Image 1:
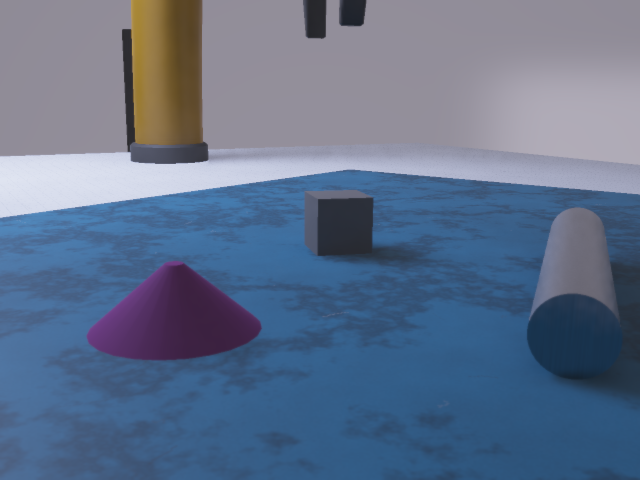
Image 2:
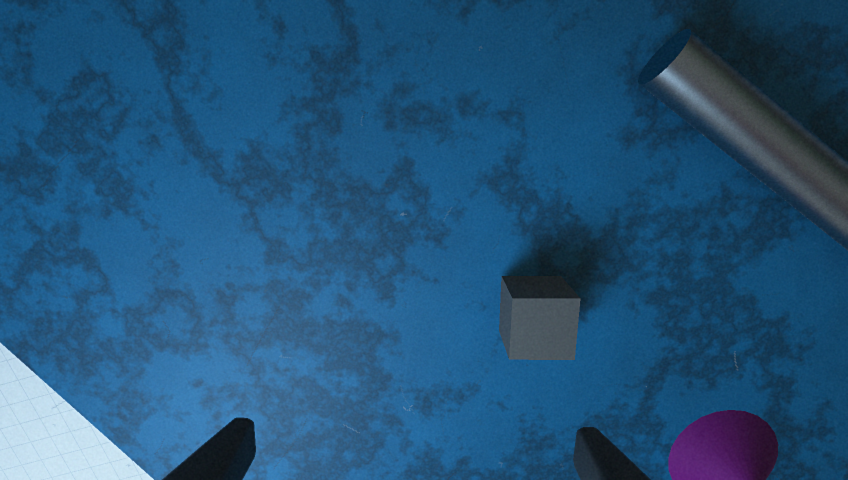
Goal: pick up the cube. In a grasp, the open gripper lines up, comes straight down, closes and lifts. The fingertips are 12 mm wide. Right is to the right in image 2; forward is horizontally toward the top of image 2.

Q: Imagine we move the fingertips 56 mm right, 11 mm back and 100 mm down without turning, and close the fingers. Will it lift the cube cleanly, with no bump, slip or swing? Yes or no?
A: Yes

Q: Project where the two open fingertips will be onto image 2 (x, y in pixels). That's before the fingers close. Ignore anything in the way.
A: (457, 311) and (626, 316)

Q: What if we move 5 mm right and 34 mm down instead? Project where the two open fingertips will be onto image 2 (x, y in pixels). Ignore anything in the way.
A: (309, 364) and (557, 370)

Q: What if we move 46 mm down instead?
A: (303, 345) and (531, 352)

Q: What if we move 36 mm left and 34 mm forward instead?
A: (76, 303) and (424, 313)

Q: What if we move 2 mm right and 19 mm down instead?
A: (284, 392) and (560, 399)

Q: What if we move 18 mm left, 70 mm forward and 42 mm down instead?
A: (223, 131) and (488, 139)

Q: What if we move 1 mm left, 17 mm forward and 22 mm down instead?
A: (274, 329) and (552, 337)
